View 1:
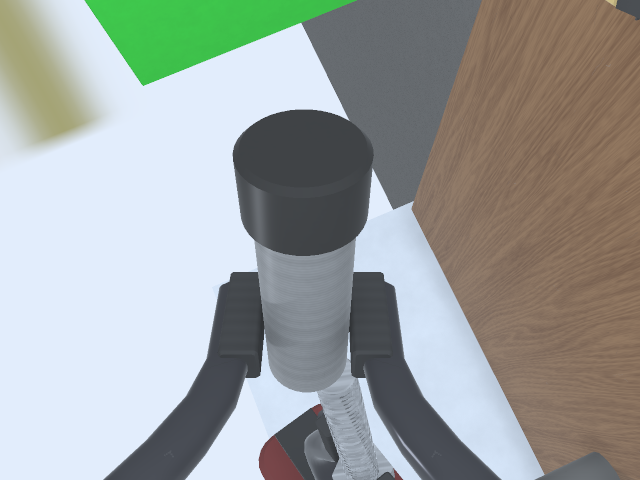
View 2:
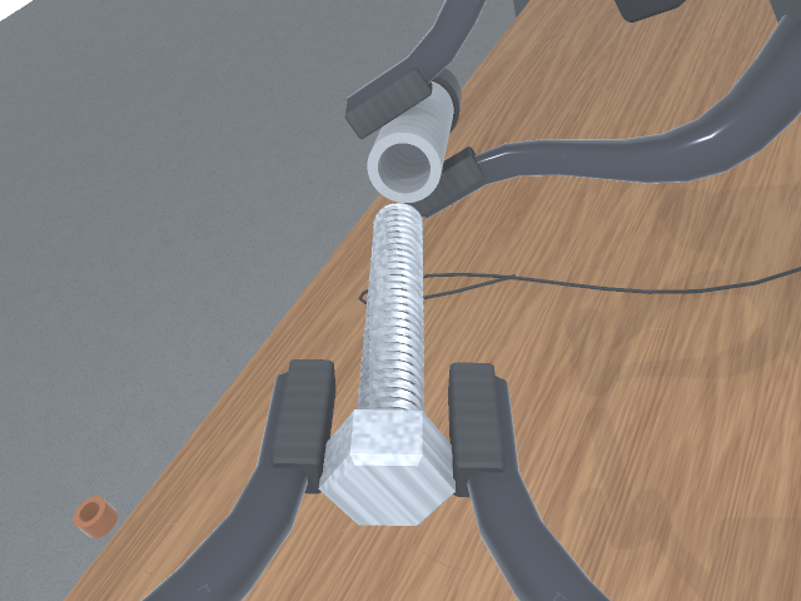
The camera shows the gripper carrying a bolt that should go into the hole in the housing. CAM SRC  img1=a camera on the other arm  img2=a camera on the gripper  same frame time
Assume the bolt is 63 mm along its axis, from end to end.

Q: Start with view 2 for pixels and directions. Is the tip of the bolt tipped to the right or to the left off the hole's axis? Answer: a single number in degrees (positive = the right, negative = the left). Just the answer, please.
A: -8
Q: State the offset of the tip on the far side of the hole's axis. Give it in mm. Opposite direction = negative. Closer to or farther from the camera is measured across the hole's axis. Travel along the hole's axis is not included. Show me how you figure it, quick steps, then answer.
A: View 2: tip at (398, 222), hole at (404, 168)
View 1: tip at (334, 373), hole at (307, 356)
Let g be the gap along the axis, d the offset away from view 2's camera, and s the offset to the right in view 2
s ≈ 2.2 mm
In view 2 it looks 10.3 mm out along the axis: 0.39 g + 0.92 d - 0.02 s = 10.3
In view 1 it looks 3.8 mm out along the axis: 0.52 g - 0.63 d + 0.57 s = 3.8
Solving: g = 12.2 mm, d = 6.1 mm
Answer: +6.1
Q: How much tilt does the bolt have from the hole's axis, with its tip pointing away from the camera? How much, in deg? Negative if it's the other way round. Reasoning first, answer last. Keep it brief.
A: Tip at (398, 222)
50 mm back along its center line: (390, 418)
If it were straight, that would be at (351, 382)
The difference has a component of 27.3 px further from the camera
At about 5.31 px/mm, that's 27.3 / 5.31 = 5.1 mm
Its tail end leans asin(5.1 / 50) = 6° that way, so its tip points nearer to the camera
Answer: -6
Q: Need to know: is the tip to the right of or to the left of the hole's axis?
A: Right
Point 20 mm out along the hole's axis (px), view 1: (308, 404)
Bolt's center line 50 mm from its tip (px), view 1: (360, 464)
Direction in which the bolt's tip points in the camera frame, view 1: [-0.17, -0.69, -0.71]
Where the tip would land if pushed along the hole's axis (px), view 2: (406, 197)
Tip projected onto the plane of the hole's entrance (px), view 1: (335, 342)
